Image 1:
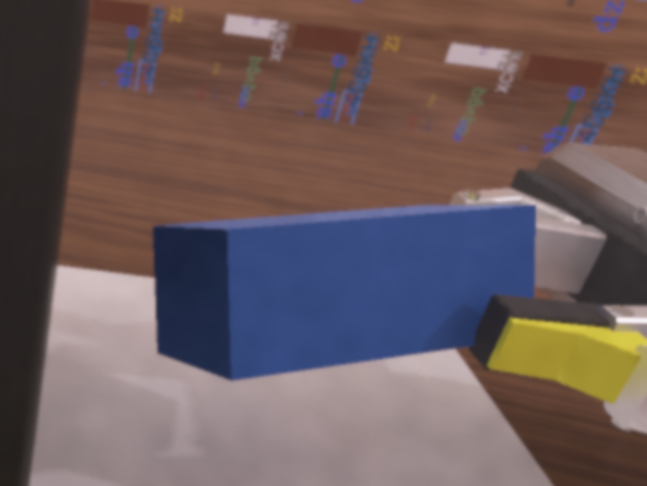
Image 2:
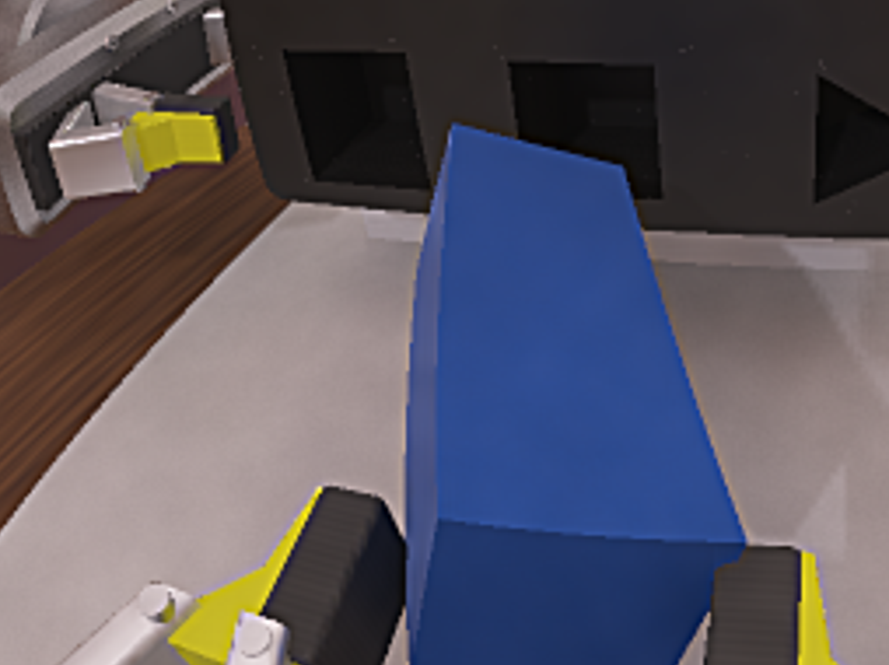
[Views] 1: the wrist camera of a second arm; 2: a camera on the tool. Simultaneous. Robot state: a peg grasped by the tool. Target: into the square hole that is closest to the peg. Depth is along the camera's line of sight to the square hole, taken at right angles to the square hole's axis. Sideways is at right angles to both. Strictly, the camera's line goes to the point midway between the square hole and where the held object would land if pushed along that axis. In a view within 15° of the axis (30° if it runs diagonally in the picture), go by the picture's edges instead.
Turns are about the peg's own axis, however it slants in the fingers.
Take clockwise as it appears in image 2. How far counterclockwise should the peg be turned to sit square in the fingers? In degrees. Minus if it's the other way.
23
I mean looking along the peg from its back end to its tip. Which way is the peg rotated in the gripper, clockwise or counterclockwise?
clockwise
